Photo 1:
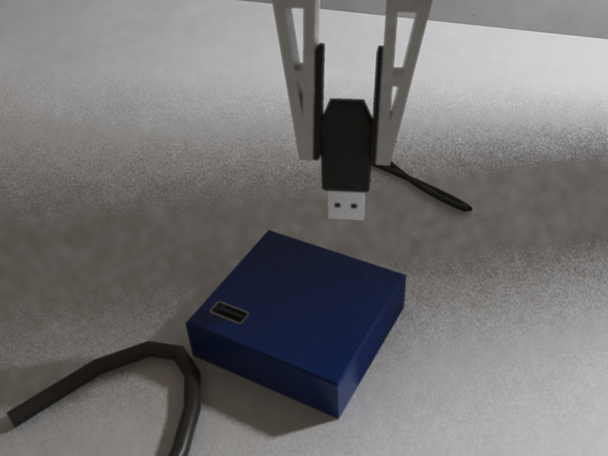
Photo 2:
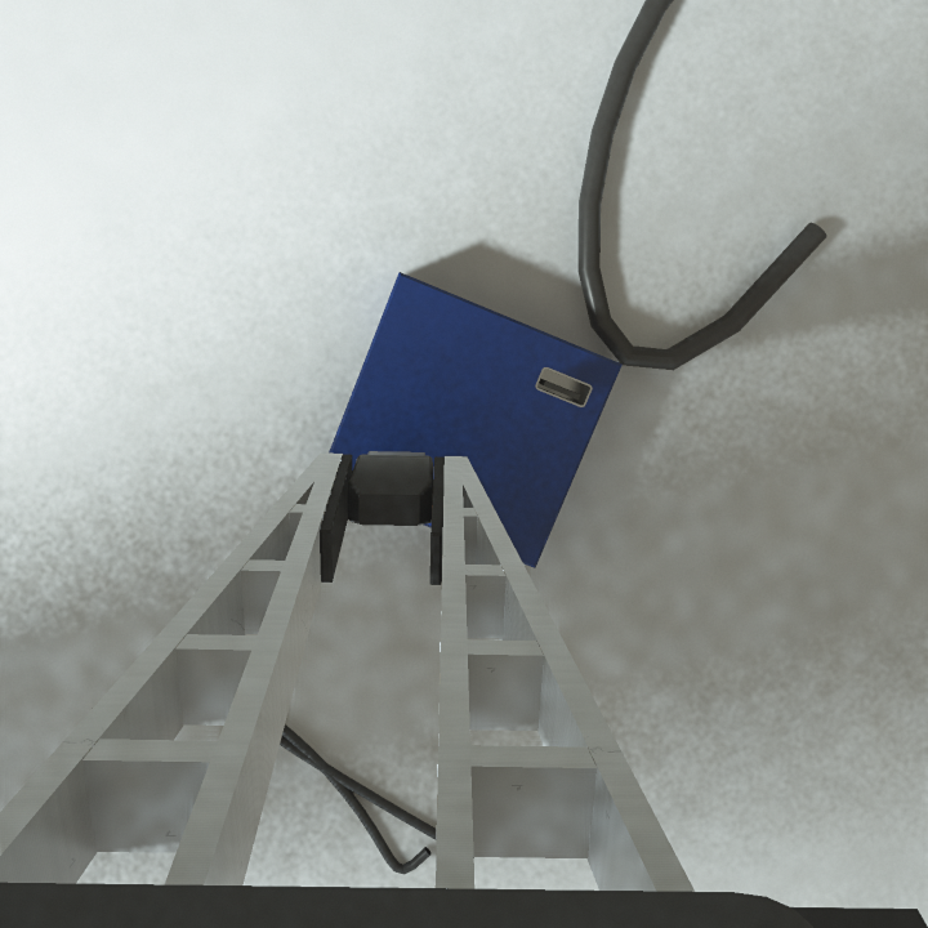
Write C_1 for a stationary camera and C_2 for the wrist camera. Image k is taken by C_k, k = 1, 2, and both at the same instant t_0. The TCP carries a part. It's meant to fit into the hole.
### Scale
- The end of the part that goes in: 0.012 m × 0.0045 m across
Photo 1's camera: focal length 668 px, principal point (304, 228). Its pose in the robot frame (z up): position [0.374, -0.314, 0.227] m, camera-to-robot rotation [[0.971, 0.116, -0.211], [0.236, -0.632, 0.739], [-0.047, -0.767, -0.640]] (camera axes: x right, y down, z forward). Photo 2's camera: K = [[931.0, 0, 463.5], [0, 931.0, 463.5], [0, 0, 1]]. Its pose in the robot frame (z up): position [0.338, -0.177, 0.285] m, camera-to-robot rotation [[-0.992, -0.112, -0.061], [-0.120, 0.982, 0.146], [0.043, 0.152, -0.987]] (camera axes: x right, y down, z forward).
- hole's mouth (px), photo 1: (229, 312)
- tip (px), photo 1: (346, 215)
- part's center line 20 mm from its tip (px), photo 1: (346, 163)
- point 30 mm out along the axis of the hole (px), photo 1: (218, 249)
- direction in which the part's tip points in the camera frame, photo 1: [0.04, 0.80, 0.60]
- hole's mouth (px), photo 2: (563, 387)
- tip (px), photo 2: (396, 461)
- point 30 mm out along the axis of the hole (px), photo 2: (584, 397)
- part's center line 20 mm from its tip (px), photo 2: (393, 482)
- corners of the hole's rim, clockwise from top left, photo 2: (544, 368), (591, 387), (582, 406), (536, 387)
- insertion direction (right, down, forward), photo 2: [-0.04, -0.15, 0.99]
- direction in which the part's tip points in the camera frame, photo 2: [-0.04, -0.20, 0.98]
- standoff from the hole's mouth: 35.1 mm
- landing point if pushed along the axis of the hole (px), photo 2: (400, 440)
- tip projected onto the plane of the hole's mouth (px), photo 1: (347, 291)
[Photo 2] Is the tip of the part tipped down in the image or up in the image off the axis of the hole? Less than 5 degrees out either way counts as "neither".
neither
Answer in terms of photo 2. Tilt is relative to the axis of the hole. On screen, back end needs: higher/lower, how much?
Higher, 3°
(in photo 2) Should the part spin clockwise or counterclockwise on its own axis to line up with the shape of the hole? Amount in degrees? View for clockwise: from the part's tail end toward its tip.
clockwise, 21 degrees
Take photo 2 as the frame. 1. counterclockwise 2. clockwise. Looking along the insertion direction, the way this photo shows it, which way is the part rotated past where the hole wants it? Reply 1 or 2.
1
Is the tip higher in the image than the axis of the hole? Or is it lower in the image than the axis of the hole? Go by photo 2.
lower
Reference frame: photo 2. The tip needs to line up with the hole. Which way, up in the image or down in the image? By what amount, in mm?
up, 13.3 mm
